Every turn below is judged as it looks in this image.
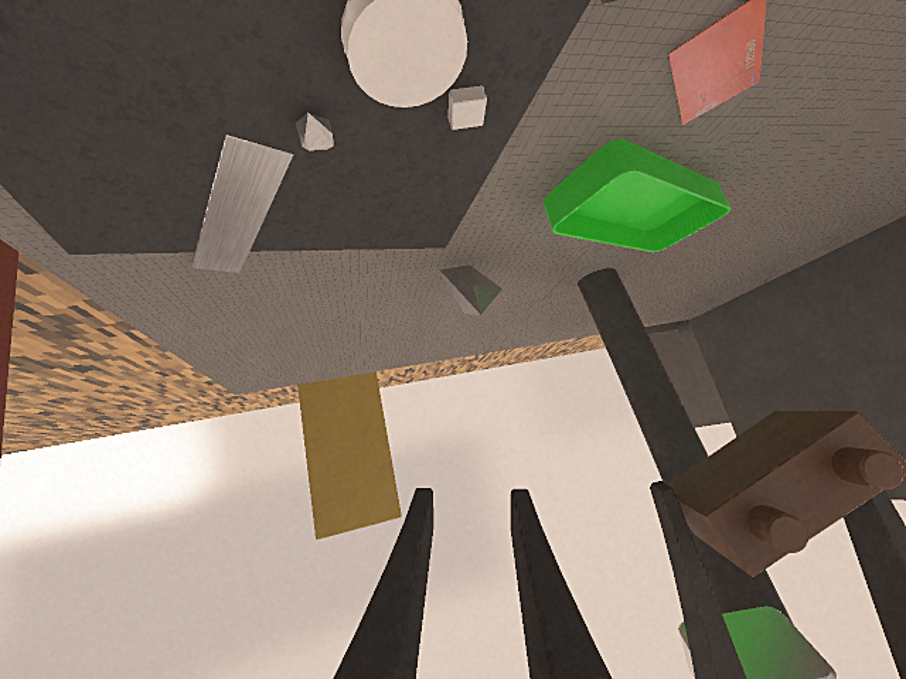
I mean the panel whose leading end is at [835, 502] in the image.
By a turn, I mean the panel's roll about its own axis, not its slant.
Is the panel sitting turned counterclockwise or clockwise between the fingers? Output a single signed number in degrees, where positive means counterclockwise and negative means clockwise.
18.6

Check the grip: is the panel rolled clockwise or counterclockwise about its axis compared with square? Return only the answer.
Counterclockwise
